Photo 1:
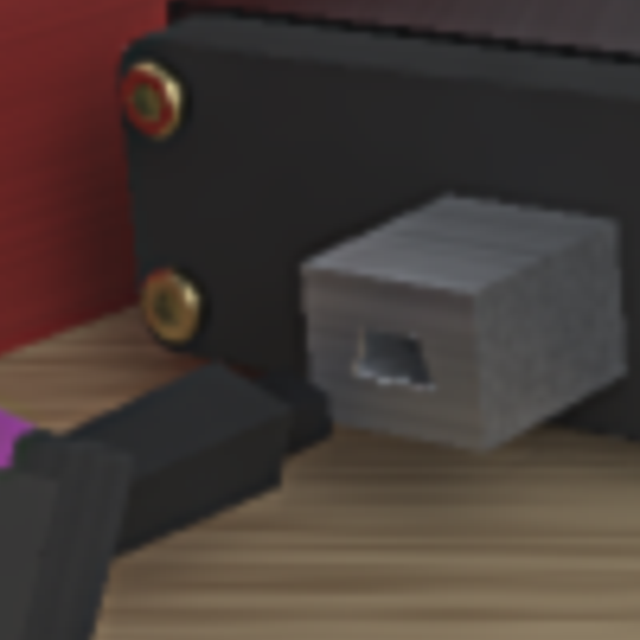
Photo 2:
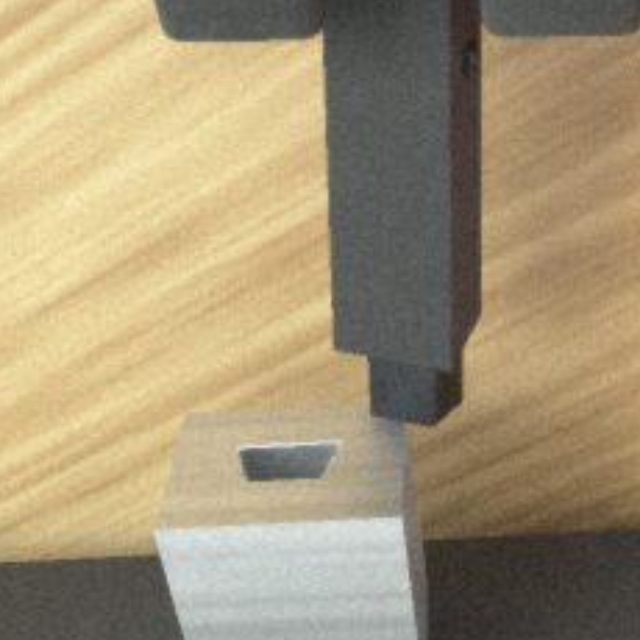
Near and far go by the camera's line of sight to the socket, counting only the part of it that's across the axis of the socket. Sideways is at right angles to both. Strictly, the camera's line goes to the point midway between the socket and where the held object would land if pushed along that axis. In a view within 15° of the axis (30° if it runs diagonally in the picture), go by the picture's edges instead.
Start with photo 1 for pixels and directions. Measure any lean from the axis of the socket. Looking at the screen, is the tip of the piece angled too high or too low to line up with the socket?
Too low
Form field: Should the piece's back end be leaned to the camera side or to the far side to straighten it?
The back end should be leaned 4° to the camera side.
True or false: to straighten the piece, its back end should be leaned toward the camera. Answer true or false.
true
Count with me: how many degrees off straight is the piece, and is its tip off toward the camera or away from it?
4 degrees, toward the camera.
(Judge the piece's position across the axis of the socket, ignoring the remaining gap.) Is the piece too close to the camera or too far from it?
Too far
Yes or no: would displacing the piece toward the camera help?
Yes
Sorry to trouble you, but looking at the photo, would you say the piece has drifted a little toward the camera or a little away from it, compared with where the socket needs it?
away
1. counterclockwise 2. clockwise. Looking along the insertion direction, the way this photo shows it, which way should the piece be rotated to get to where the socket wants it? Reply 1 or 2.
1
